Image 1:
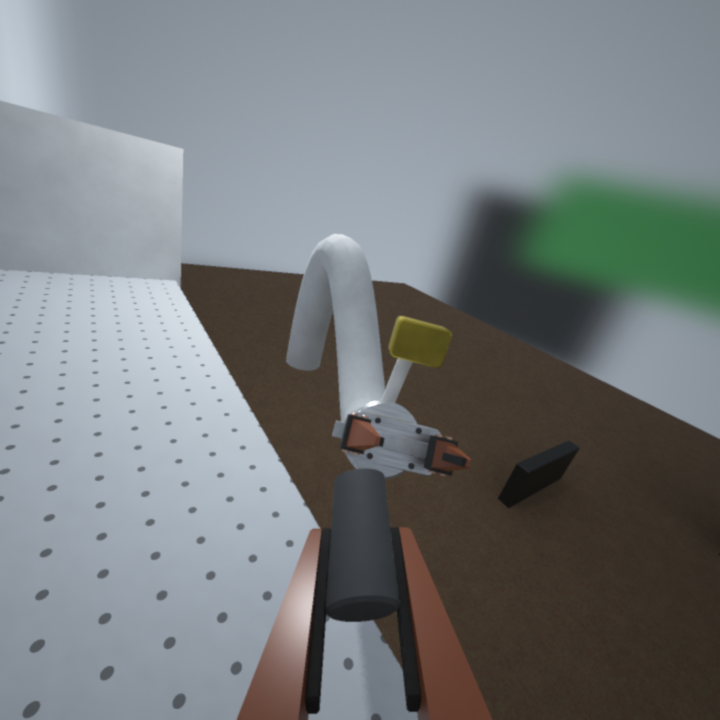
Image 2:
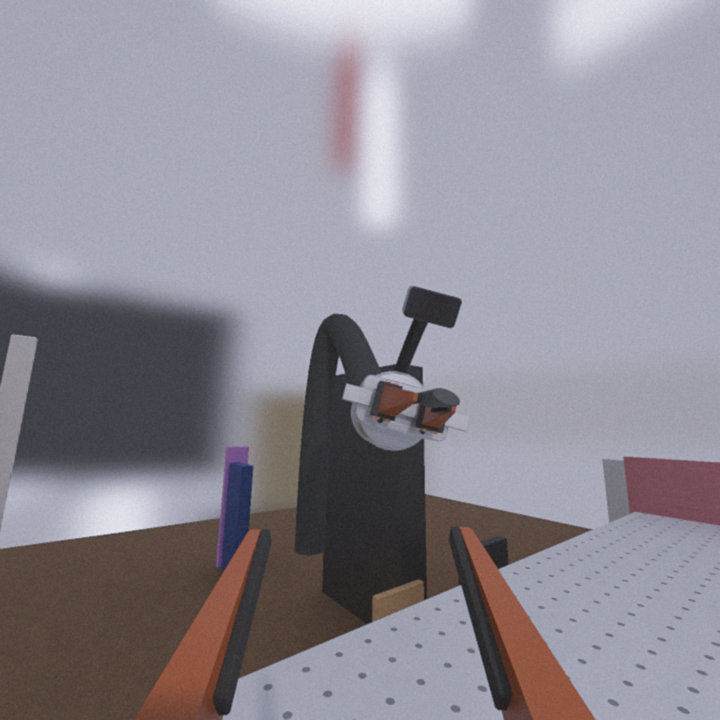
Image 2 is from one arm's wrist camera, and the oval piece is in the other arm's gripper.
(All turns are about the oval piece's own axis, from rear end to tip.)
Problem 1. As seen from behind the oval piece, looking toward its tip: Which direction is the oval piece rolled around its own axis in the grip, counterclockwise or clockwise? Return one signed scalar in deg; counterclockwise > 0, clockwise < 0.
8
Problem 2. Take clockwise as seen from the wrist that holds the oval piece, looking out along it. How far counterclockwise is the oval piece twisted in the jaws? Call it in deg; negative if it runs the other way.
8
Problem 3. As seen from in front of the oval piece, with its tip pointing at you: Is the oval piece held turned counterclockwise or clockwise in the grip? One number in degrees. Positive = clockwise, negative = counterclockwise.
8
